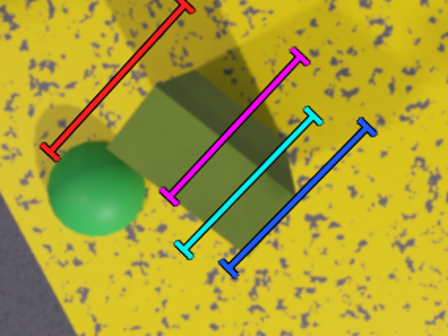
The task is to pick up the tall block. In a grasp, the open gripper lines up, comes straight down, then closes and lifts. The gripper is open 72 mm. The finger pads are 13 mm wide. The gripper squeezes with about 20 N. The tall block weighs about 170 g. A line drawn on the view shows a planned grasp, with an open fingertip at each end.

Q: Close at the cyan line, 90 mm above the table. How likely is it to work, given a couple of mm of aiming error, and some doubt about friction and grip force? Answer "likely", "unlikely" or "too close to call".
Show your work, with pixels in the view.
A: Open fingertips: [183, 249] and [313, 115]
Way in: clear.
The fingers overlap it by 35 mm from their tips.
Width at the pads: 25 mm
Once gripped, the pads press on it about 5° from head-on.
Weight: about 170 g
Center of mass: [215, 143], 18 mm horizontally from the middle of where it's gripped
The pads can hold that.
Answer: likely
